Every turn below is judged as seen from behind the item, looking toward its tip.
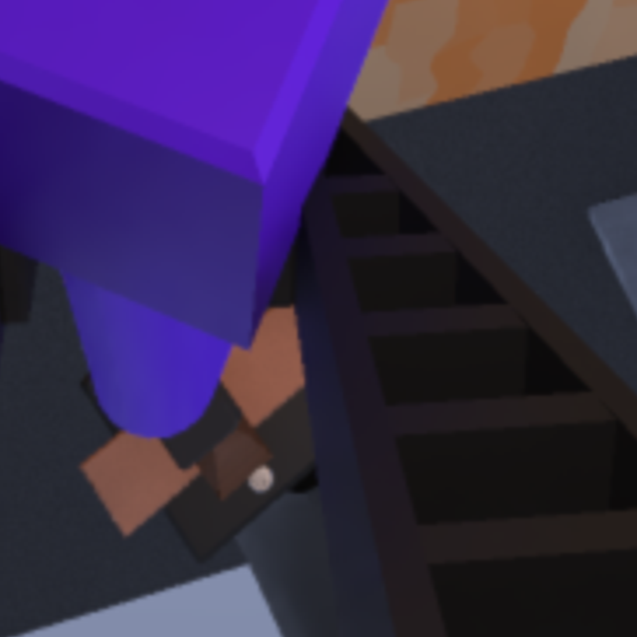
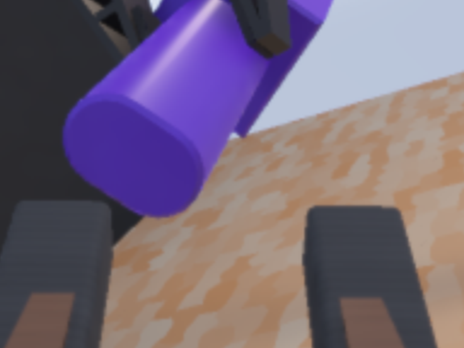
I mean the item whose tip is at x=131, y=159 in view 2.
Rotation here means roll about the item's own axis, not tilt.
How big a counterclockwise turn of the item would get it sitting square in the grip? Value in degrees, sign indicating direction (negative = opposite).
26
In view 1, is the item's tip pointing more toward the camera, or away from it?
Away
